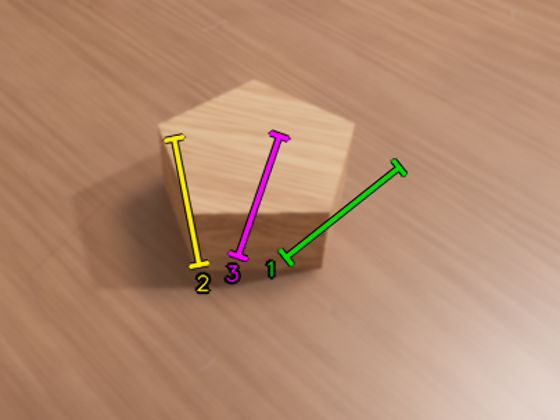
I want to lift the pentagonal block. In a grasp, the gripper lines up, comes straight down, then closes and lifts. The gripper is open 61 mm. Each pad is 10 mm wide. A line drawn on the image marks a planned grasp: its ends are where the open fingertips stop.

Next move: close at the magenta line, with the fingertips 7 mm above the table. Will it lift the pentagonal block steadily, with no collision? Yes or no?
No
